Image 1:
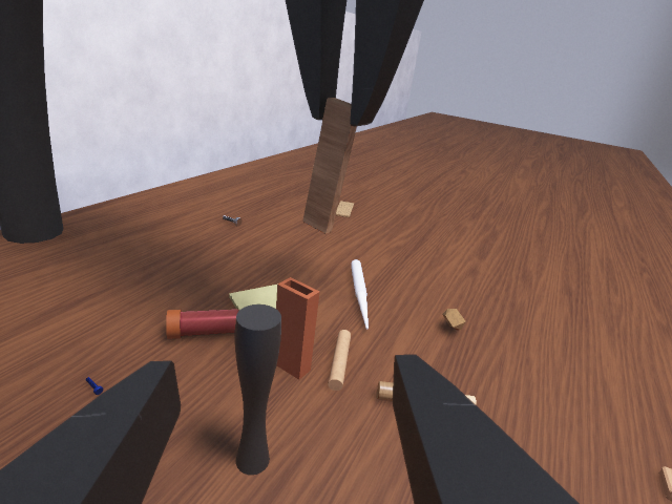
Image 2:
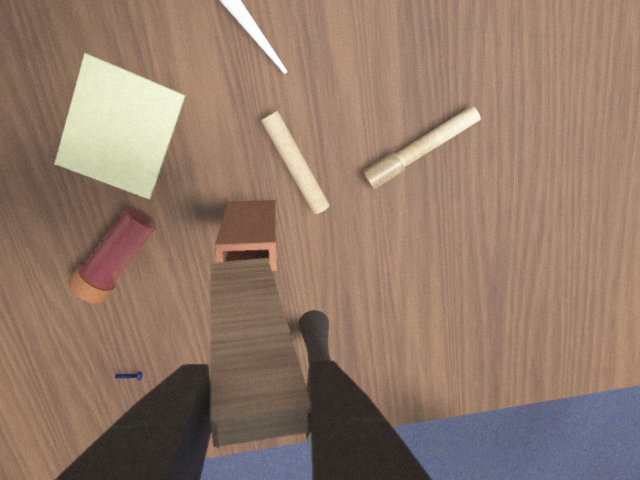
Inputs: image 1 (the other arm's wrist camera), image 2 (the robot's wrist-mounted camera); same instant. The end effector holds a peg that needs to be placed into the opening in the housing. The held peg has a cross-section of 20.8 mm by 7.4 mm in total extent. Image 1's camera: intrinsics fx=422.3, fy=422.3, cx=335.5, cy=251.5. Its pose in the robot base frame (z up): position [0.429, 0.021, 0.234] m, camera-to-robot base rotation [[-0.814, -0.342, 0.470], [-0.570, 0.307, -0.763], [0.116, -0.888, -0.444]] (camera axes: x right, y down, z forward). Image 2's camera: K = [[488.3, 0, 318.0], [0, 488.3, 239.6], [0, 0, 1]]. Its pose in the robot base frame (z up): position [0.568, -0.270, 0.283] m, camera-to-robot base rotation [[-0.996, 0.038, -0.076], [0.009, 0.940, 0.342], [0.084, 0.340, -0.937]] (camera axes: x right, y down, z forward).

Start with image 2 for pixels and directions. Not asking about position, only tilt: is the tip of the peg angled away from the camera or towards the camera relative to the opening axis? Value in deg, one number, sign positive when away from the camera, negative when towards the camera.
+1
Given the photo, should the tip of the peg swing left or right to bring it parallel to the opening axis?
right
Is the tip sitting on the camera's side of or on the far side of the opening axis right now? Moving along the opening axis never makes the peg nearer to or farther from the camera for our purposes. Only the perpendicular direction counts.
camera's side
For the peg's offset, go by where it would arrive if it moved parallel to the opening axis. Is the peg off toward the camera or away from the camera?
toward the camera
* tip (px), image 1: (316, 227)
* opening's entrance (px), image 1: (298, 287)
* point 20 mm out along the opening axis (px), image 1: (300, 262)
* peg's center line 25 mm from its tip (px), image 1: (324, 194)
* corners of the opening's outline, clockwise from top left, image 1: (283, 283), (290, 279), (313, 291), (306, 295)
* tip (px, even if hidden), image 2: (240, 268)
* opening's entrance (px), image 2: (246, 258)
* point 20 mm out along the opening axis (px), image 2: (243, 276)
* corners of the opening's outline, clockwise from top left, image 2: (222, 251), (269, 249), (269, 265), (223, 266)
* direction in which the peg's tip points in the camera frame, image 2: [-0.20, -0.33, 0.92]
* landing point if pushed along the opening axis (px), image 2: (246, 230)
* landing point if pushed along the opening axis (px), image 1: (311, 281)
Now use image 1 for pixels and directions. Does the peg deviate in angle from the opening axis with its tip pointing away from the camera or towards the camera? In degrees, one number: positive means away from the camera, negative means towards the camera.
+4
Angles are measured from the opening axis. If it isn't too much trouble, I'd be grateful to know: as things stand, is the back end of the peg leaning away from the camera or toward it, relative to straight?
Toward
